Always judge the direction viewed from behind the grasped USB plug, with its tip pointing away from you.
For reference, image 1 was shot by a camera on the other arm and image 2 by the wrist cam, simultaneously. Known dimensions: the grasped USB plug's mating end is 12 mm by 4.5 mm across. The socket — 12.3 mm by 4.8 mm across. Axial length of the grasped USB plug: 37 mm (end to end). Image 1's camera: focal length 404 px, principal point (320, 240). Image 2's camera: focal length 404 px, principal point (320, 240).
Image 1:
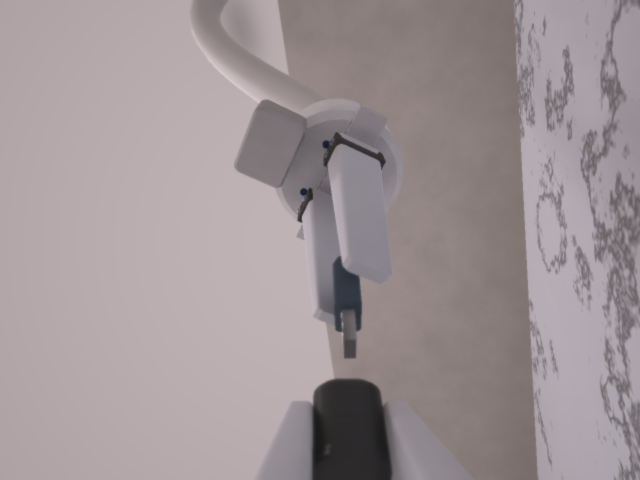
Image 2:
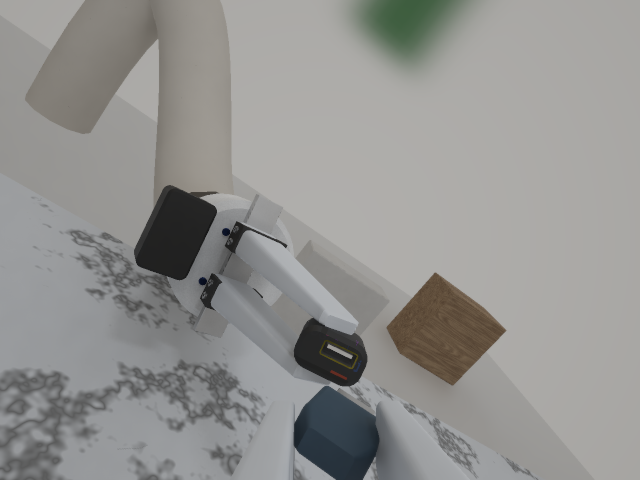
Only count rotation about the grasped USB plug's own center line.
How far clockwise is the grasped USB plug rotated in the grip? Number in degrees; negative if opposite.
29
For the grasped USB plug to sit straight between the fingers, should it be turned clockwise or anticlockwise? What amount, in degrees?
Anticlockwise, 29°
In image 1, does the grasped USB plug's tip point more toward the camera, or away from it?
Toward
